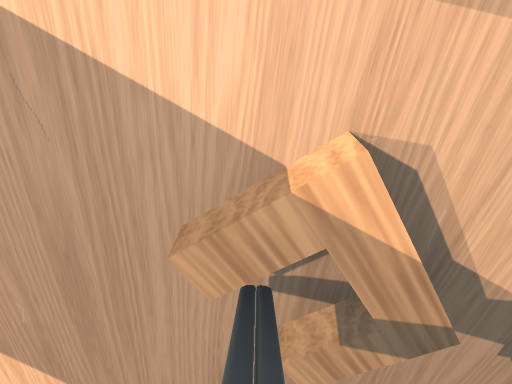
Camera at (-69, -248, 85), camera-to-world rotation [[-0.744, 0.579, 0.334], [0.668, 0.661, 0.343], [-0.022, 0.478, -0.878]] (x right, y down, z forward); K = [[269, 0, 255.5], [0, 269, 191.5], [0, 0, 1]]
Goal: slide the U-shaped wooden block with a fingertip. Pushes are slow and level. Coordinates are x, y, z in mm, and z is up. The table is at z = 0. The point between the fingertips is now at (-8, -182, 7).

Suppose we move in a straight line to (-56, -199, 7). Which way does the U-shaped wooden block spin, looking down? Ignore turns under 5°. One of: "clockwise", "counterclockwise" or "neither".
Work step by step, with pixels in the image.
The push goes from (255, 292) to (331, 199).
In the image, it goes mostly up.
The center of mass is at (335, 279). Projected to the push's height, it's at (334, 275).
The push's line passes left of the center of mass.
Pushing up, left of the center of mass, turns it clockwise.
Answer: clockwise

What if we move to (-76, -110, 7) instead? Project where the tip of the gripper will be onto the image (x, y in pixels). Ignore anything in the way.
(489, 309)
